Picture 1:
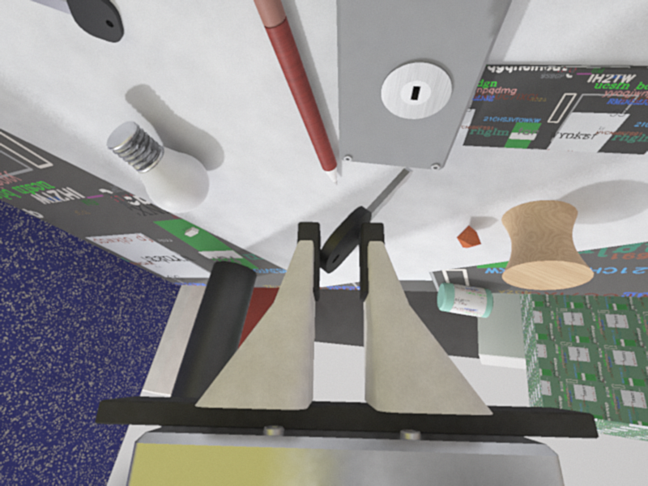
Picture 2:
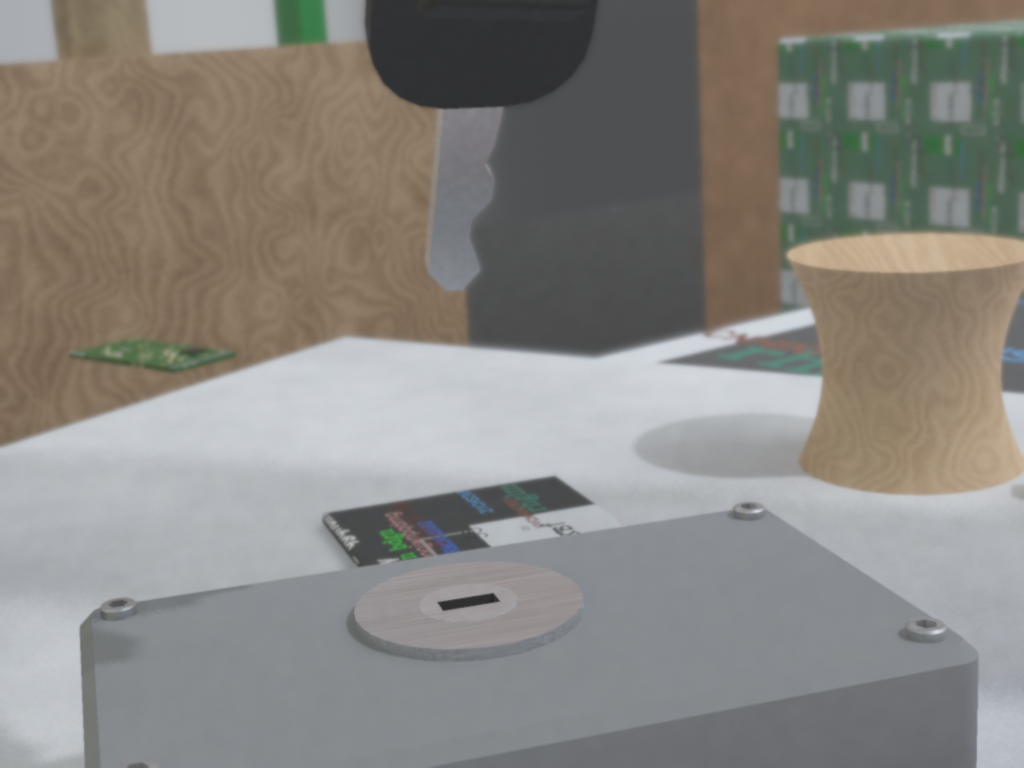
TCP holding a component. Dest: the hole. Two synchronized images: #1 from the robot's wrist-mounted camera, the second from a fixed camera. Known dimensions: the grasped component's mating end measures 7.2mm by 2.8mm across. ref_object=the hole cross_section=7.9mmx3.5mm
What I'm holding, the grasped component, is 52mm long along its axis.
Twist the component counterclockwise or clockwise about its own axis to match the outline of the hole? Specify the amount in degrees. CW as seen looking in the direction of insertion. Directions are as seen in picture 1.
Counterclockwise, 2°

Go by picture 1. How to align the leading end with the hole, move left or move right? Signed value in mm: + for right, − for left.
+0.2

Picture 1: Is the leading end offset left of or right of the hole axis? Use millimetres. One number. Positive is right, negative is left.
-0.2

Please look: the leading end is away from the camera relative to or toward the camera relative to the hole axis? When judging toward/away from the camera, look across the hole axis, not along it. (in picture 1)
Away

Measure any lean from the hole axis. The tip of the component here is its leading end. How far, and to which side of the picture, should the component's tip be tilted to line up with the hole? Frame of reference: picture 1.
31° to the left
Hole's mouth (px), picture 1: x=415, y=93
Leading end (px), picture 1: x=409, y=170
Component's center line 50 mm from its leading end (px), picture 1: x=326, y=261
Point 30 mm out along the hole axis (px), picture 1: x=411, y=144
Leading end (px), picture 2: x=452, y=283
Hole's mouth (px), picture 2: x=468, y=602
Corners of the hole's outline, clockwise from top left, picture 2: x=436, y=602, x=493, y=593, x=500, y=602, x=443, y=611
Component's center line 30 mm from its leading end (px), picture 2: x=474, y=78
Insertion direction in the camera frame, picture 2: [0.06, 0.97, 0.24]
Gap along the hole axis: 42.9 mm
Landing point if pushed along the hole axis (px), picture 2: x=473, y=601
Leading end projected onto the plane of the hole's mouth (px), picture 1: x=415, y=94

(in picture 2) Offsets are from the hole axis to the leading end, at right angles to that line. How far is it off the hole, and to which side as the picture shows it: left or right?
0.7 mm to the right

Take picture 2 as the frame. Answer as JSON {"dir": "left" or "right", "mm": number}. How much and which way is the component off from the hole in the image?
{"dir": "right", "mm": 0.7}
